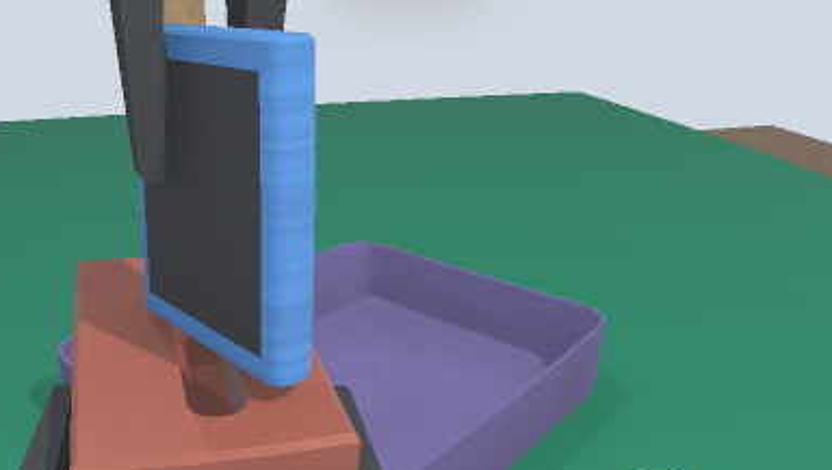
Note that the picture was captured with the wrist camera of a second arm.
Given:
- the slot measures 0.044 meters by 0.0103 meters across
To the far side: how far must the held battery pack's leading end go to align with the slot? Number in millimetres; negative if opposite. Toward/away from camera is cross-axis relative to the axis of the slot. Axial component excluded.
+1.5
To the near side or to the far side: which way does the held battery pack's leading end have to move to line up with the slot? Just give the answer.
far side
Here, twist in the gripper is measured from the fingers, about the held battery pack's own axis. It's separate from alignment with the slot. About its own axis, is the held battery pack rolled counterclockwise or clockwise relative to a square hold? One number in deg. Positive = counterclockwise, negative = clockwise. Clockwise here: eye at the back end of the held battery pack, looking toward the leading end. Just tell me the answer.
+22
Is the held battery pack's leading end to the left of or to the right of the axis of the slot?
right
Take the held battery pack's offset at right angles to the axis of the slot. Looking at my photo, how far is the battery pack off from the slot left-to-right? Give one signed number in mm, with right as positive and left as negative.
+3.4 mm
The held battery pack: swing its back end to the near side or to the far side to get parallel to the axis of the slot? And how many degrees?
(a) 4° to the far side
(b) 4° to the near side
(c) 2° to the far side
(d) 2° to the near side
b
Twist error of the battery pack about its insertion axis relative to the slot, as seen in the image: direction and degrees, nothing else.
counterclockwise 28°
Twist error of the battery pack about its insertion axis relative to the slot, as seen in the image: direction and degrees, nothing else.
counterclockwise 28°
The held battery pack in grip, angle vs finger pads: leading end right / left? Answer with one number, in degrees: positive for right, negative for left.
+1
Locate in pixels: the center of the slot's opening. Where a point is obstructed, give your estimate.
(203, 345)
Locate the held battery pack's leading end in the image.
(221, 339)
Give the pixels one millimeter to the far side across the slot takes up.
2.9
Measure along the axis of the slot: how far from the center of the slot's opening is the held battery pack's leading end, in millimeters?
2.2 mm
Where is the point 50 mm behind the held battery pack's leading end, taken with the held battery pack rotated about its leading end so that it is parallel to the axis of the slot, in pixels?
(216, 69)
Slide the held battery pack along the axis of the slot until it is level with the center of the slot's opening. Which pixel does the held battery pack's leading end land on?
(221, 348)
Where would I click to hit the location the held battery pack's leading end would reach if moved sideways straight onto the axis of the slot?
(202, 335)
